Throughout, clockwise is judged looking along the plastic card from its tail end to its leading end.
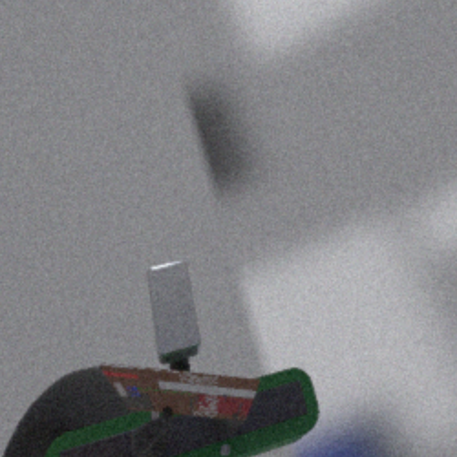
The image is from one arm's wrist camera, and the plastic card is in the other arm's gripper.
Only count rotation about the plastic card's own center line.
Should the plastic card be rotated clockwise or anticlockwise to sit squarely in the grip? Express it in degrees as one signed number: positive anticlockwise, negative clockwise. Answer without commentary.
-19.8

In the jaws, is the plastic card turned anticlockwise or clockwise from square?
anticlockwise
